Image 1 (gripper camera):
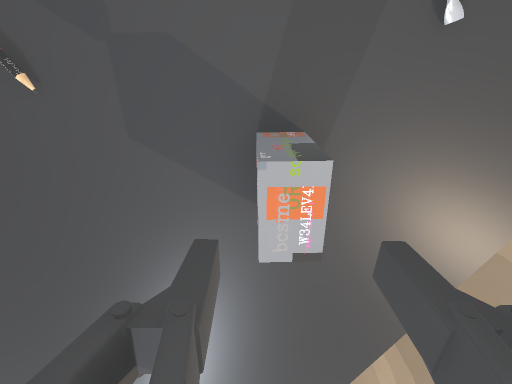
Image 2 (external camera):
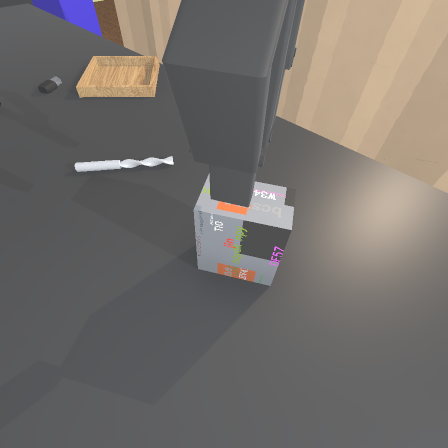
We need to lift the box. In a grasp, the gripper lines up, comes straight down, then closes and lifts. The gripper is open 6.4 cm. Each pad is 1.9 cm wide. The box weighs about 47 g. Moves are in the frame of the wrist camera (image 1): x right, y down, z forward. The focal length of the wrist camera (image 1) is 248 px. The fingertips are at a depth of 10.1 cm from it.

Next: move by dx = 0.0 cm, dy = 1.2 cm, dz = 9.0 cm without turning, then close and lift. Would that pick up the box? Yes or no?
No

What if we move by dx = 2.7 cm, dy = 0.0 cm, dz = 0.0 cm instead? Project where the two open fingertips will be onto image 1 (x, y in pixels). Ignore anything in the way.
(286, 258) and (443, 260)

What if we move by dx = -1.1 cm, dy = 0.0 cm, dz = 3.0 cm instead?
(207, 243) and (328, 244)
